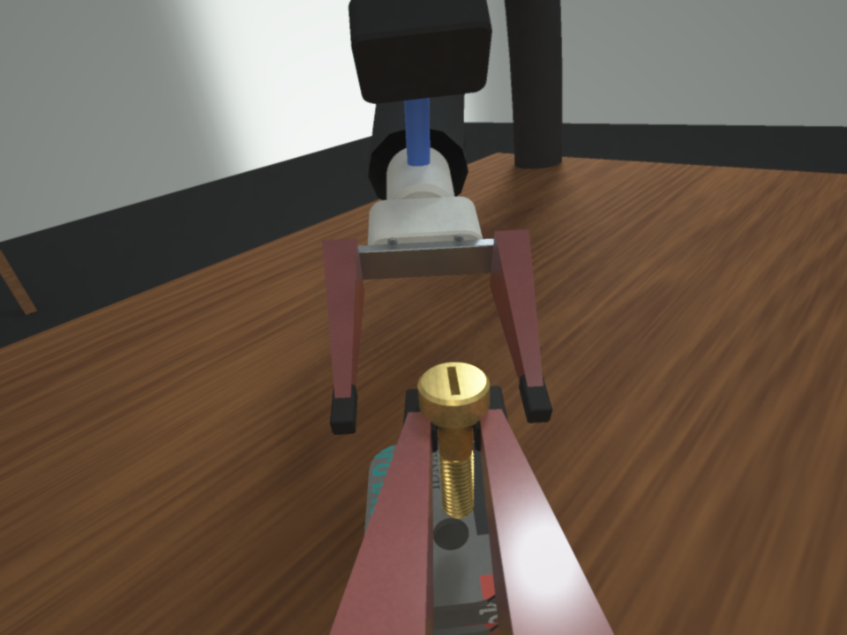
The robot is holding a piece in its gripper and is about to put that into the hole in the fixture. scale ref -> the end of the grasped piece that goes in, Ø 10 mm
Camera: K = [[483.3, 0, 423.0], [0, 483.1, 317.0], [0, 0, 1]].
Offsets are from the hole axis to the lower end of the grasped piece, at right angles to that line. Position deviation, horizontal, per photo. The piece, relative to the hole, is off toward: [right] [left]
Right
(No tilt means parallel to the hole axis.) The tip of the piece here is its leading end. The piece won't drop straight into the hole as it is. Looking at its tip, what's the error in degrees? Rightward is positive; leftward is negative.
-4°
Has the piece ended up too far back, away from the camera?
Yes
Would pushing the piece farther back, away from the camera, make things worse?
Yes
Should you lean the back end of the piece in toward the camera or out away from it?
toward
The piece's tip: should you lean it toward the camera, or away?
away
